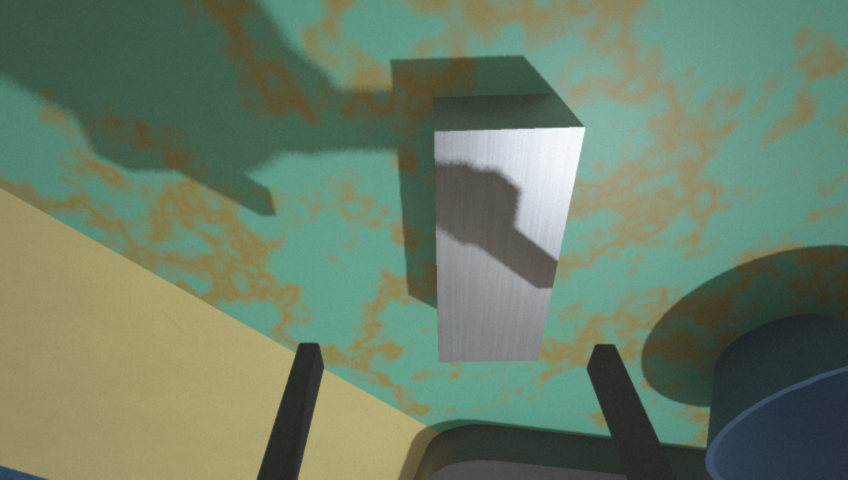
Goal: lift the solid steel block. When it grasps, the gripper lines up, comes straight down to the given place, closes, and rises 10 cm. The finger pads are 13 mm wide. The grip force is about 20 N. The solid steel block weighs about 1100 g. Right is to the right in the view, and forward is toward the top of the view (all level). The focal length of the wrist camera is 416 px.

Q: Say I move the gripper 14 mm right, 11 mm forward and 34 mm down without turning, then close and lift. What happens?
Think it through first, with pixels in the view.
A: Open fingertips: (374, 261) and (606, 262)
Their height above the table: 25 mm
Way in: clear.
The fingers overlap it by 6 mm from their tips.
Width at the pads: 42 mm
Once gripped, the pads press on it head-on.
Weight: about 1100 g
Center of mass: (491, 243), 2 mm horizontally from the middle of where it's gripped
The pads can hold that.
Answer: It's held firmly, and lifts cleanly.
